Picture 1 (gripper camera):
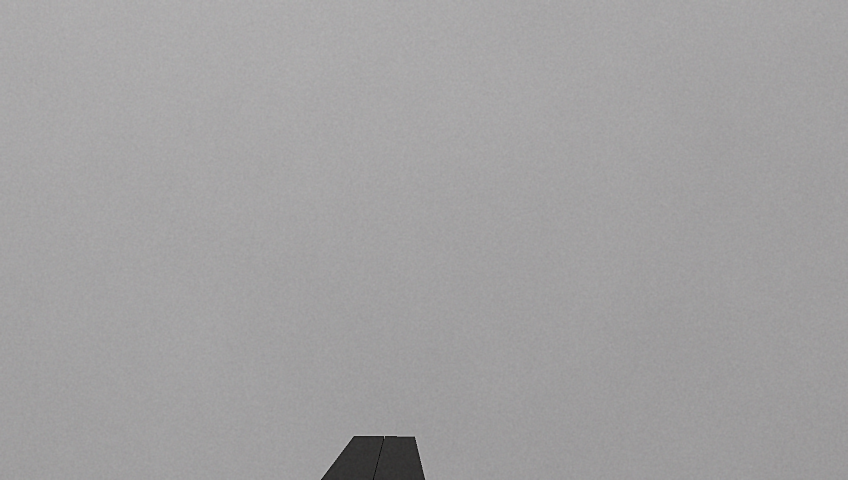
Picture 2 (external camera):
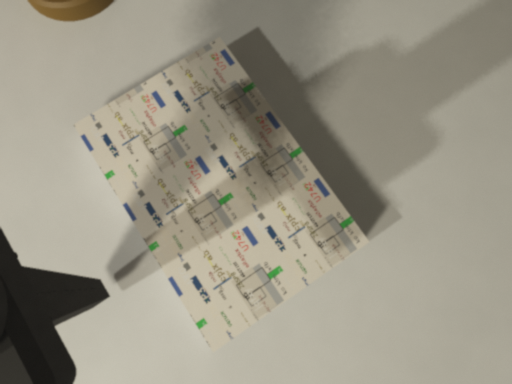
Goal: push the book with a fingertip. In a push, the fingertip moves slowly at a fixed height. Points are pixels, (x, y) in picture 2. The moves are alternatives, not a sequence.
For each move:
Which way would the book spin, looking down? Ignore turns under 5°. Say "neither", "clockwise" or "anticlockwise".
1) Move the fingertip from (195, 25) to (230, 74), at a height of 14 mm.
clockwise
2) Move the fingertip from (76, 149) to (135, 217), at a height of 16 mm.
neither
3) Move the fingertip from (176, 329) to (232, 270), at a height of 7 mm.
anticlockwise
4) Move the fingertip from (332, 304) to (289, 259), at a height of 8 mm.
neither
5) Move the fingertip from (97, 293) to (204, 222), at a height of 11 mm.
anticlockwise
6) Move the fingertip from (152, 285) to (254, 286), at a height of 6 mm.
anticlockwise
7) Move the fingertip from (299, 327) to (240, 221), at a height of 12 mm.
neither
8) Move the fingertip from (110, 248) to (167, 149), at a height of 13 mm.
clockwise
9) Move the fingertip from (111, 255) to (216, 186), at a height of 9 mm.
neither
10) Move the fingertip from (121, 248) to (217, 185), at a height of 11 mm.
neither
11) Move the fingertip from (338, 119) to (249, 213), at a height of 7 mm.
clockwise
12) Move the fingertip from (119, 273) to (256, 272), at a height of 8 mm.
anticlockwise
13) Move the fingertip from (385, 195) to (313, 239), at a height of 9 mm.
clockwise
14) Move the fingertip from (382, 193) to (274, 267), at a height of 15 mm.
clockwise
